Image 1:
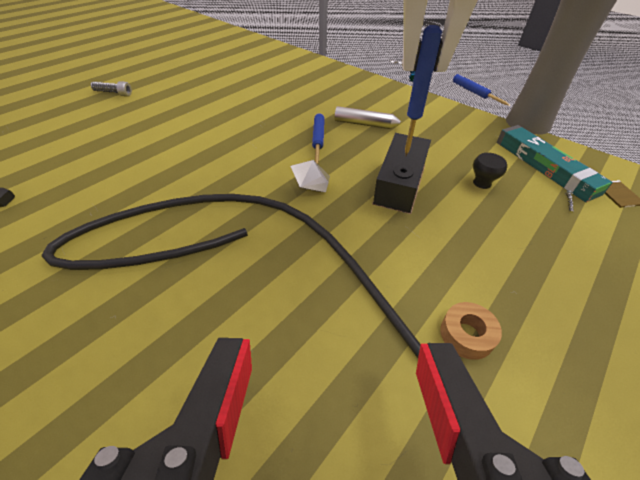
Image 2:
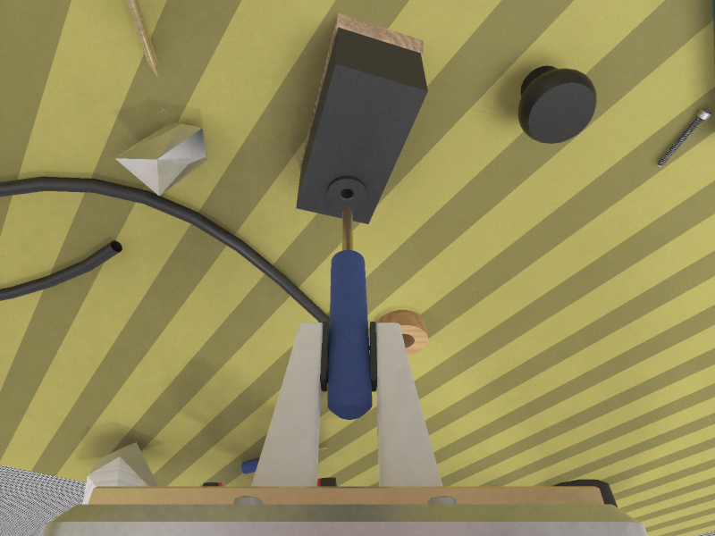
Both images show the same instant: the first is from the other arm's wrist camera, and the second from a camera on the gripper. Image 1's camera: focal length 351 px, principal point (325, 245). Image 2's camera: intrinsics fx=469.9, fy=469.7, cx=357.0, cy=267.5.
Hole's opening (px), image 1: (403, 170)
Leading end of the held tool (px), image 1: (405, 156)
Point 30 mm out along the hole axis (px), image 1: (410, 137)
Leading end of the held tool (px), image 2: (347, 204)
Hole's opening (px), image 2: (347, 194)
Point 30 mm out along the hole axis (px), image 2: (345, 250)
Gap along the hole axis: 10.3 mm
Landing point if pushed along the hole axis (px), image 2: (347, 186)
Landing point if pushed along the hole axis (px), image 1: (403, 166)
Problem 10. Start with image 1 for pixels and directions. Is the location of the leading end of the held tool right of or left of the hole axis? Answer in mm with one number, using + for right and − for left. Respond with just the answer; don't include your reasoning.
-0.6
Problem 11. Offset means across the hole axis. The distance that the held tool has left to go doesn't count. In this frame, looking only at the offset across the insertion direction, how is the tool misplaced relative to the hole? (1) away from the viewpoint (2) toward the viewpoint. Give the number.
1
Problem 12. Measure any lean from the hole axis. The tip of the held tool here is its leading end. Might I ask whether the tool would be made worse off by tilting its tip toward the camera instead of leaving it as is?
Yes
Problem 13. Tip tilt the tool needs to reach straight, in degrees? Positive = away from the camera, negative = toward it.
+6.8°
